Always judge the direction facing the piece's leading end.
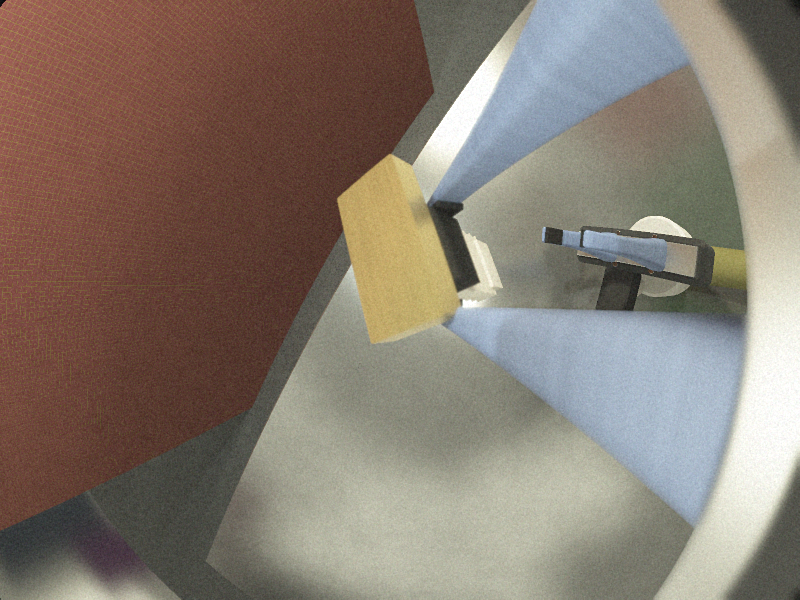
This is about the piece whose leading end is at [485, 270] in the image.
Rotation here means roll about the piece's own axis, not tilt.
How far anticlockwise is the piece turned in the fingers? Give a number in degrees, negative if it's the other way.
-21
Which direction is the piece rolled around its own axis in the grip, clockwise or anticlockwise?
Clockwise
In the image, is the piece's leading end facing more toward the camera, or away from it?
Away
